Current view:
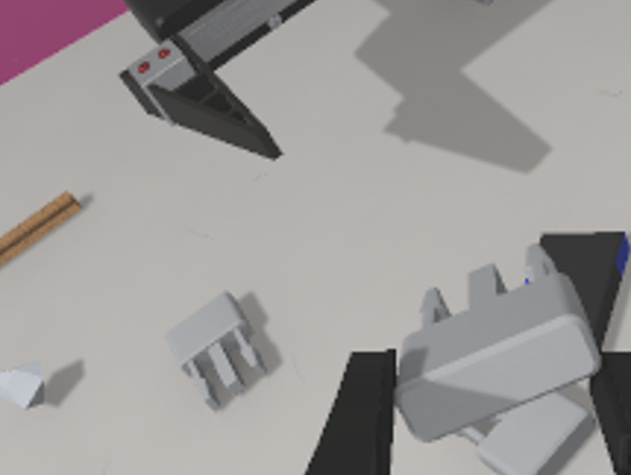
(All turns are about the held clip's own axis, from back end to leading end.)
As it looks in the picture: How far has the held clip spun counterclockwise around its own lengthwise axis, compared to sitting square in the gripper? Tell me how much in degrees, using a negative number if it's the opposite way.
25
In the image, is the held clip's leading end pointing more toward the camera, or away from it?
away
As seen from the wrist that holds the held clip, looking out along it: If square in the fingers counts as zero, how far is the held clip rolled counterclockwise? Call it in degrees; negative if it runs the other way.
25
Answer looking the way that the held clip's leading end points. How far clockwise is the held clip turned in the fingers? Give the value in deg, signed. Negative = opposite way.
-25
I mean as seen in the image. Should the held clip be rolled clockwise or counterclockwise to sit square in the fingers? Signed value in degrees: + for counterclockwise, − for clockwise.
-25
